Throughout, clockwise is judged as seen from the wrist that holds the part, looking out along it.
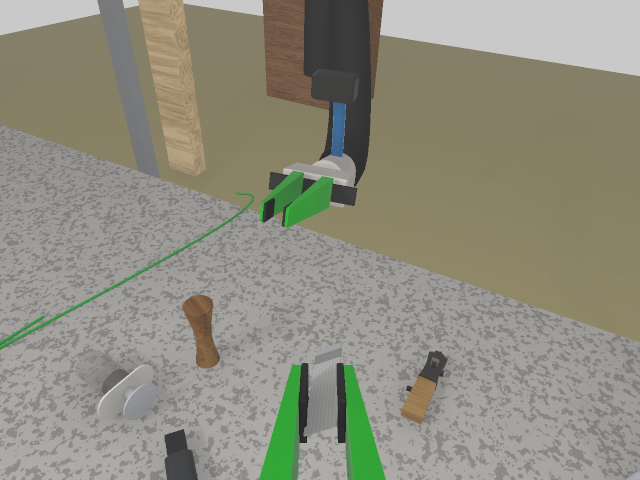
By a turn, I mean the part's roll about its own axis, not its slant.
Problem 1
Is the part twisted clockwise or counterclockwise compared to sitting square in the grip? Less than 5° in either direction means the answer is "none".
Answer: counterclockwise
